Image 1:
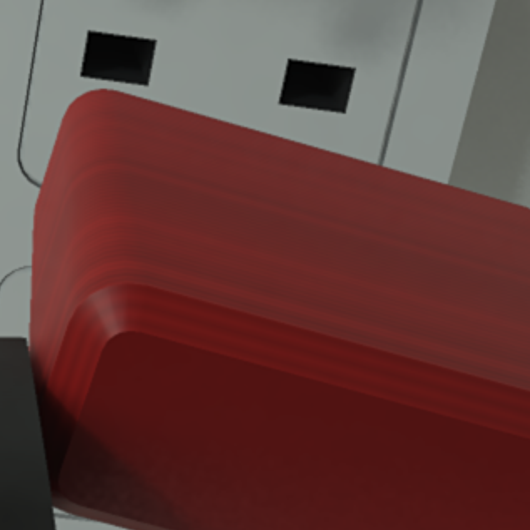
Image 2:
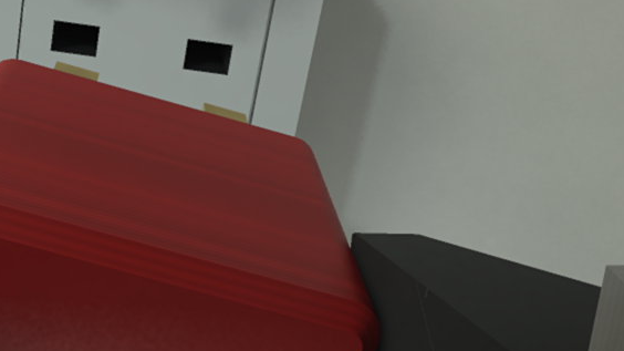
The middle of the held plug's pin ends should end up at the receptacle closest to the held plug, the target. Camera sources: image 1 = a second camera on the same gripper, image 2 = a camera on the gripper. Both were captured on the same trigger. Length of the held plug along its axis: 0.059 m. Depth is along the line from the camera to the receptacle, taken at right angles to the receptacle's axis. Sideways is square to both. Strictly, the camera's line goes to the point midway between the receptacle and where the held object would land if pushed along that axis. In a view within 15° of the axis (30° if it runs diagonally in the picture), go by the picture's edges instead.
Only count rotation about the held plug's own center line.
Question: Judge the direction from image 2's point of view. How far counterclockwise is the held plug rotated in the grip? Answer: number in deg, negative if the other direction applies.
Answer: -14
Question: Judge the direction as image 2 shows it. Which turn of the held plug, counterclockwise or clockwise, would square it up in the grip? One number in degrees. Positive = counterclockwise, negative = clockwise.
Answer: 14
